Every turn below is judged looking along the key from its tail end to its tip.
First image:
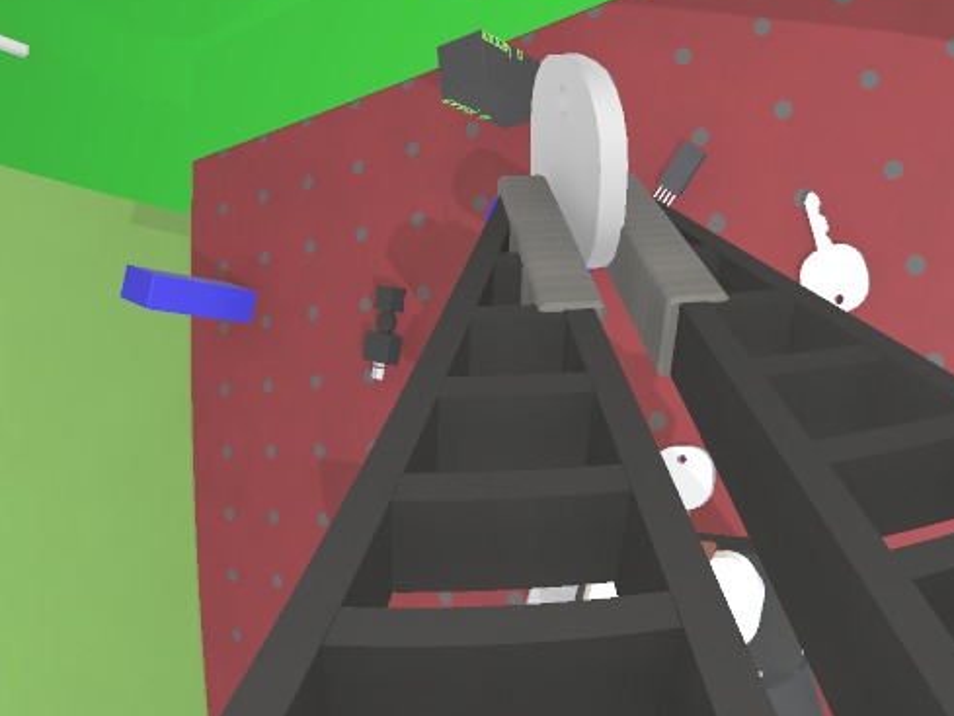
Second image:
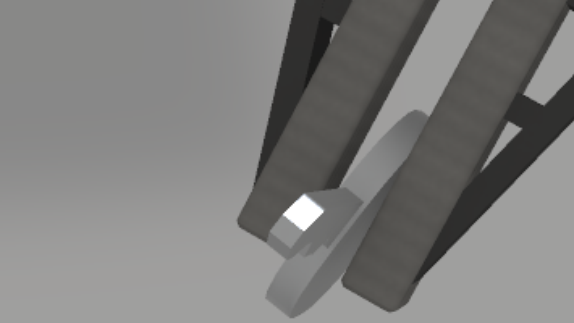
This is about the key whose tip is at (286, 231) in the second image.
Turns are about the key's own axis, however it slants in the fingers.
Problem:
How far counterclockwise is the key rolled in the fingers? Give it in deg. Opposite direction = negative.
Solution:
9
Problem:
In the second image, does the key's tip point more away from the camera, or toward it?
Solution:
Toward
